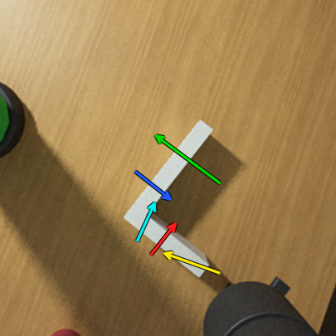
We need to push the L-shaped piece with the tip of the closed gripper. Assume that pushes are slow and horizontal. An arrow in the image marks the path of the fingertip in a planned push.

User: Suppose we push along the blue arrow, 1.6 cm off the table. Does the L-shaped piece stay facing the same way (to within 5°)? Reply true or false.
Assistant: true
